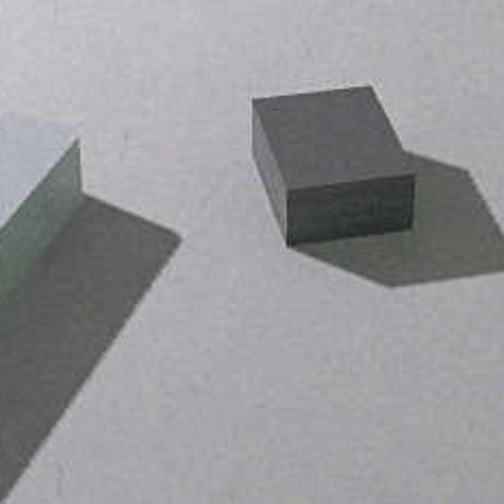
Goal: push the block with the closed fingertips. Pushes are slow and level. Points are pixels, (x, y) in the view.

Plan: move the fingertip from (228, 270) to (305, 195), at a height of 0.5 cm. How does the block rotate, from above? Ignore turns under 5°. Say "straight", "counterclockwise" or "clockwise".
counterclockwise
